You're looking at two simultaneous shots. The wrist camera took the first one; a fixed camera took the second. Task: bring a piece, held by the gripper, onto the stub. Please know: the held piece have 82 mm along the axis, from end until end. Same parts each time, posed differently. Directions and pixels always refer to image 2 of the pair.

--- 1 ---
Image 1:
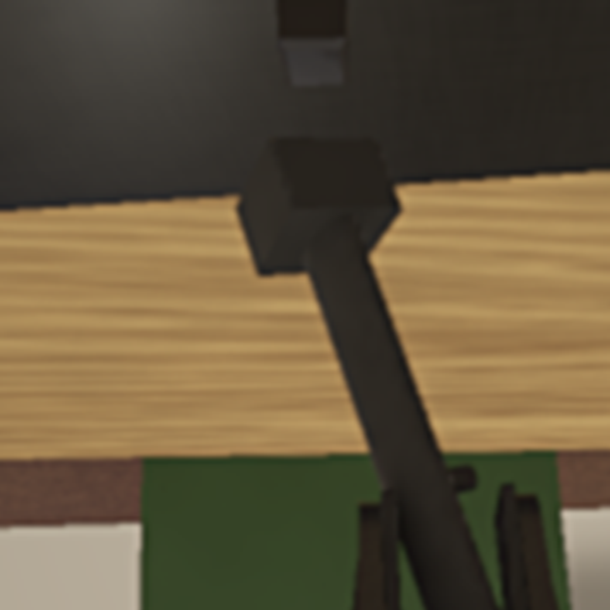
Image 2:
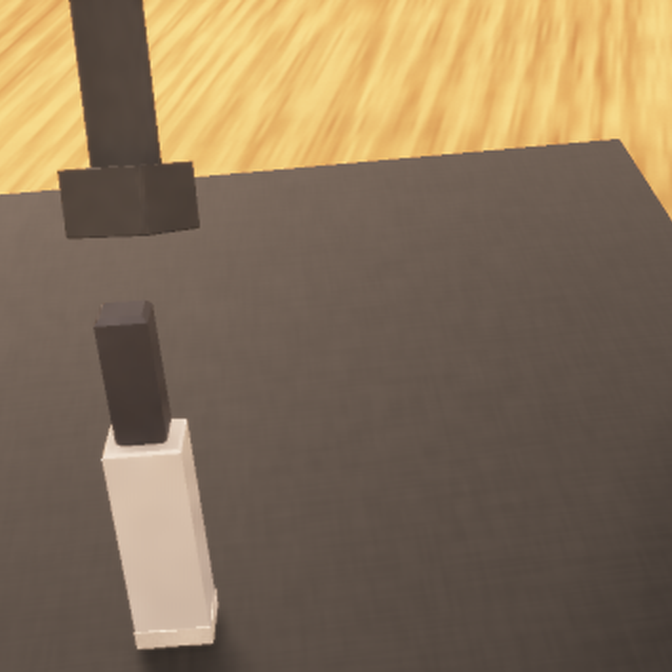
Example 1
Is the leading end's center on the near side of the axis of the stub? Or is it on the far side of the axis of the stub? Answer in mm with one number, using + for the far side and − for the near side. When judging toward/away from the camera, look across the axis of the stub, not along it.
-3.1

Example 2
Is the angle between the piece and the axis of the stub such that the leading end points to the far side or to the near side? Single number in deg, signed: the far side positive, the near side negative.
-15.9

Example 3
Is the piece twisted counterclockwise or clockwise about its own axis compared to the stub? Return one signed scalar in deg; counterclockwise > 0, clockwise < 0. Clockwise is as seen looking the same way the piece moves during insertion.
-27.0

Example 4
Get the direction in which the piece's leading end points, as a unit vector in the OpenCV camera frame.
[0.06, 0.95, 0.30]

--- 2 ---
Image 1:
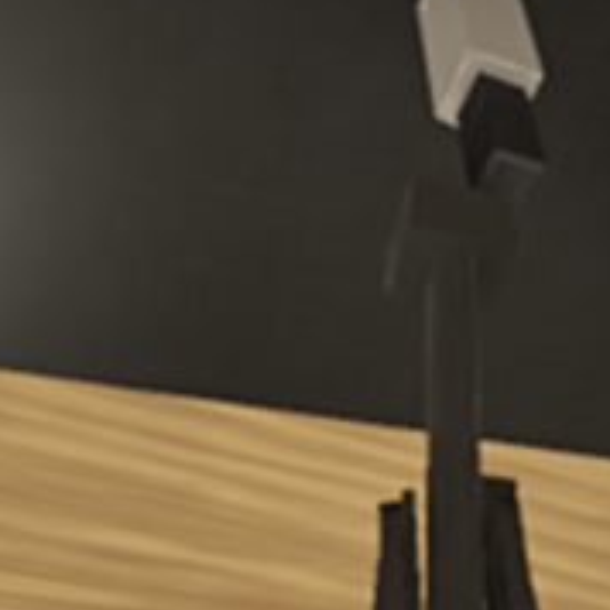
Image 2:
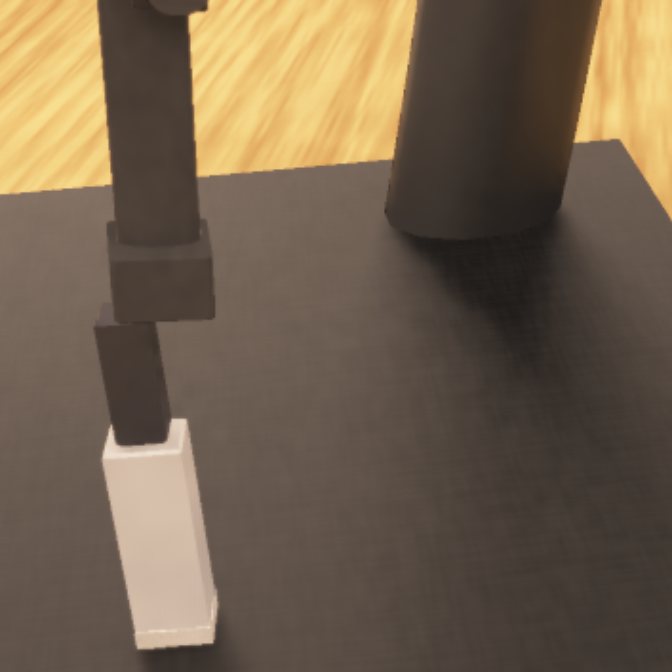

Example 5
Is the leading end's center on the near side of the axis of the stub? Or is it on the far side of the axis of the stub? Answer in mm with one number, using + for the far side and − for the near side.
-9.0

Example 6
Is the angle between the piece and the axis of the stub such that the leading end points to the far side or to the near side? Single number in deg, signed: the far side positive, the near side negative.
4.3

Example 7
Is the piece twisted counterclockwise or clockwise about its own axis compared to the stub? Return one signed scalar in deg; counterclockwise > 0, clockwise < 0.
7.2

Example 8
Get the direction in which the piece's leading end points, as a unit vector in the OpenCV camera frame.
[-0.05, 0.80, 0.60]
